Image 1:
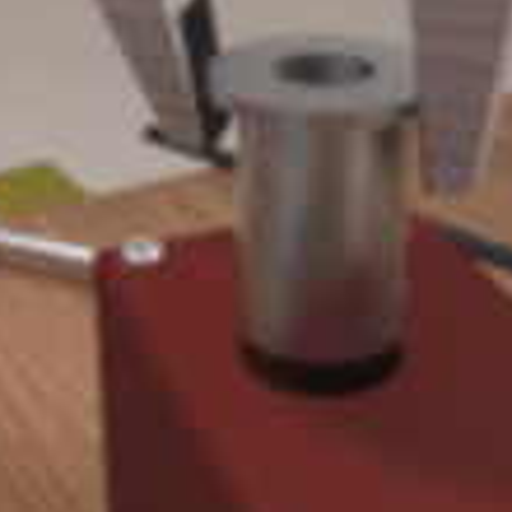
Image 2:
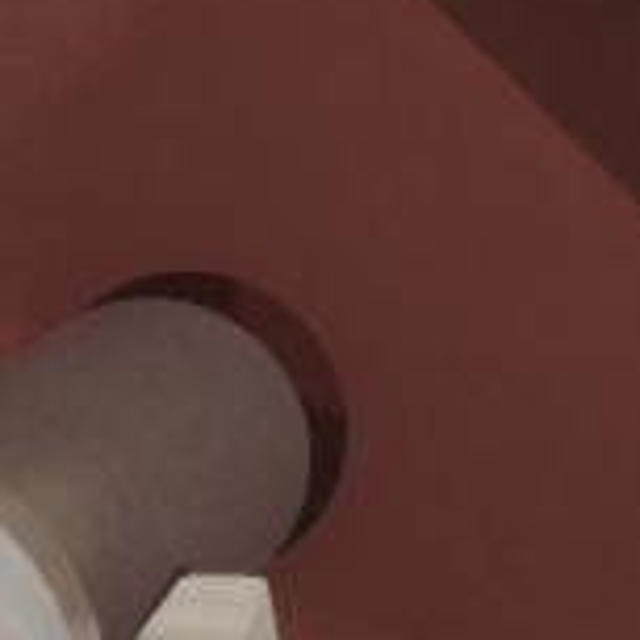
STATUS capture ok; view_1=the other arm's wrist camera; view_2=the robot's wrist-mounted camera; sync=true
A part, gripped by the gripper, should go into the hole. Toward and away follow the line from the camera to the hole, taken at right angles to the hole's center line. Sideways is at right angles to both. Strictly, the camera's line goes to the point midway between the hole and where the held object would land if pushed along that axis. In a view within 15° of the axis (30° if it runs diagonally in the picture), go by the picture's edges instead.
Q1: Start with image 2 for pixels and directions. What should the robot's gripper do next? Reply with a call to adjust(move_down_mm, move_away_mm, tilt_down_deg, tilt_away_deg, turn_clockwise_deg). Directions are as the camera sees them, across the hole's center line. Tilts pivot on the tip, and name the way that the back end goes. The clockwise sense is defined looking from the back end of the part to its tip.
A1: adjust(0.0, 0.0, 0, 0, 0)
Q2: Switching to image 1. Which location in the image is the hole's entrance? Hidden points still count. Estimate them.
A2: [320, 350]
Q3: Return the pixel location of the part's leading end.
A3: [320, 317]
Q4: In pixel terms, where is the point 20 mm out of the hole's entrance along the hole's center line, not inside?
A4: [322, 189]
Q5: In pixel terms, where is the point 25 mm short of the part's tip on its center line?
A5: [323, 109]
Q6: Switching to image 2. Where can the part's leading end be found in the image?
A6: [154, 452]
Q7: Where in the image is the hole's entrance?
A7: [191, 425]
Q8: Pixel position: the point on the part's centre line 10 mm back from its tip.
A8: [57, 526]
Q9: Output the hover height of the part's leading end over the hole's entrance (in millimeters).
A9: 4.2 mm
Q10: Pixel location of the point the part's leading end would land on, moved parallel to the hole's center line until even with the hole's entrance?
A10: [191, 424]
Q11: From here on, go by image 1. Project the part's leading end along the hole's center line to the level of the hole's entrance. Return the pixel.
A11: [320, 349]
